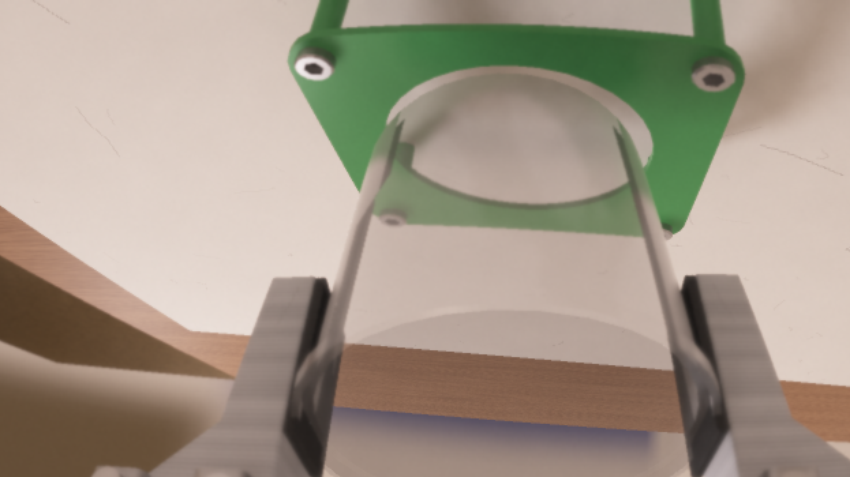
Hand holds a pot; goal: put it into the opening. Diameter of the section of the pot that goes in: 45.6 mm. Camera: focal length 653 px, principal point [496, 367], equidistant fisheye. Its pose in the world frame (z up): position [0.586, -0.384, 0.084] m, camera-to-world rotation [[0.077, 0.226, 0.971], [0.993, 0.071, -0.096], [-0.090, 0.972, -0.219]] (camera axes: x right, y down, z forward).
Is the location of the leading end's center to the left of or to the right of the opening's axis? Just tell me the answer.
left

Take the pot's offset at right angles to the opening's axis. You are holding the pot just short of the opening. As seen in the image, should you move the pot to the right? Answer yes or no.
Yes

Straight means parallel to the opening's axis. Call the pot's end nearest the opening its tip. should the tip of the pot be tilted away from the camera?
no

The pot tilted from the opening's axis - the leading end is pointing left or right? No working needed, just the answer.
left

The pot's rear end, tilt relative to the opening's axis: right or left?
right

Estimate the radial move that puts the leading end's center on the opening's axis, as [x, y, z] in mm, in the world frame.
[8.6, 0.7, 0.0]

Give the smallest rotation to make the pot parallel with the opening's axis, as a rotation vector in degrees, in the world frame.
[6, 22, 0]

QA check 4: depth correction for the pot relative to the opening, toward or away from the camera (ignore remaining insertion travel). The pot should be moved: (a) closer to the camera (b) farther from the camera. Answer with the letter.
b

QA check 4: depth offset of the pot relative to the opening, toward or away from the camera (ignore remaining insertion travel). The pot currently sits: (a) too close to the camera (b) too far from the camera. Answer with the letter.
a

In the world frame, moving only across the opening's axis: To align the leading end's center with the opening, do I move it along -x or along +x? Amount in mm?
9 mm +x

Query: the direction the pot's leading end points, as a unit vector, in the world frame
[0.37, -0.11, -0.92]
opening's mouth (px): [518, 149]
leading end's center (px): [505, 192]
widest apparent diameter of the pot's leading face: 275 px
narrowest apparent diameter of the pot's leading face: 210 px
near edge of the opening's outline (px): [527, 67]
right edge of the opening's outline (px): [649, 165]
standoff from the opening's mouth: 14 mm
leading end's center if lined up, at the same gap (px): [512, 215]
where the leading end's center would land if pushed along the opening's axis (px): [511, 123]
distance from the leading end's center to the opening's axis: 9 mm
